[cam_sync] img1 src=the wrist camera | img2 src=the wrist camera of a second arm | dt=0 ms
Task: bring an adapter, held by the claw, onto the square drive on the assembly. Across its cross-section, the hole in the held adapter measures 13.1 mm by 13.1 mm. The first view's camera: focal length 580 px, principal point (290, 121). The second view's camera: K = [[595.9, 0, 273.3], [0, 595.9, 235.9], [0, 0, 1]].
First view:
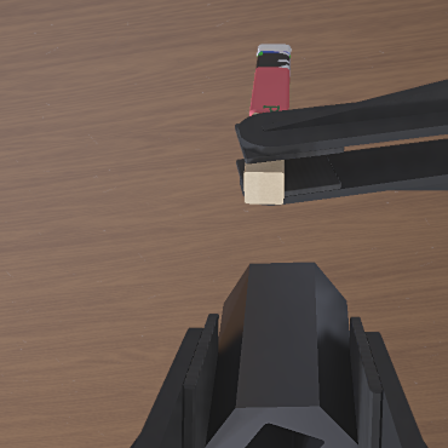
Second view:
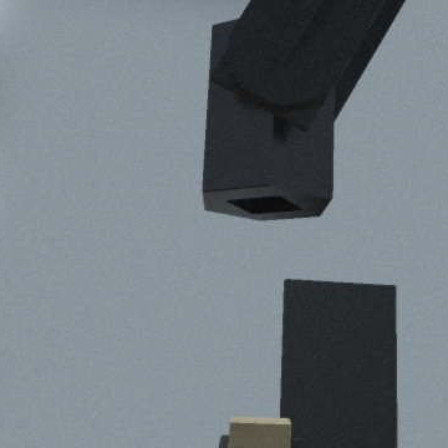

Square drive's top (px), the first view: (264, 188)
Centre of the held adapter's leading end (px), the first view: (284, 301)
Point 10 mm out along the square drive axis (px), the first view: (262, 208)
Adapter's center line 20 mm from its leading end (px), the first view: (283, 370)
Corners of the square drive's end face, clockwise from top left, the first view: (243, 171), (284, 172), (283, 204), (244, 203)
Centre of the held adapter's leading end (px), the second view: (265, 205)
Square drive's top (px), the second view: (260, 420)
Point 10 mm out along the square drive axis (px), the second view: (262, 372)
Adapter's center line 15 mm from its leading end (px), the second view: (267, 140)
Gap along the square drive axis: 45.7 mm
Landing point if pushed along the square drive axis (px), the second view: (256, 424)
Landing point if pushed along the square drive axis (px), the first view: (287, 190)
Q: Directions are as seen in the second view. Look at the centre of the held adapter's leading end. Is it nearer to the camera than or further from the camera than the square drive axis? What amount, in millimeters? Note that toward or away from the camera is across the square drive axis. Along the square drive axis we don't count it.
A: Nearer, 7.6 mm
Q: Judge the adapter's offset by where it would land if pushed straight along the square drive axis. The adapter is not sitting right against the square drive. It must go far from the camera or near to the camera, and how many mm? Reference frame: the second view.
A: Far from the camera, by 7.6 mm.
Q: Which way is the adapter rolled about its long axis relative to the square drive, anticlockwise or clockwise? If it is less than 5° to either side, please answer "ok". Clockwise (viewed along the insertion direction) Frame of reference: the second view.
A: Clockwise
